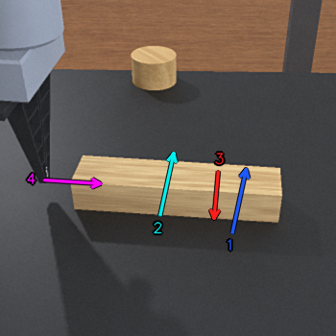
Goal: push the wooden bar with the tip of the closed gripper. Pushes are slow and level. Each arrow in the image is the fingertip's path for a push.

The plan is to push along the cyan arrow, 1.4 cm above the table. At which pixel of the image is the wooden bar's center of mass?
(178, 188)

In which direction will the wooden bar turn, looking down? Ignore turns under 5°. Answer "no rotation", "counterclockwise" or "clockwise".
clockwise
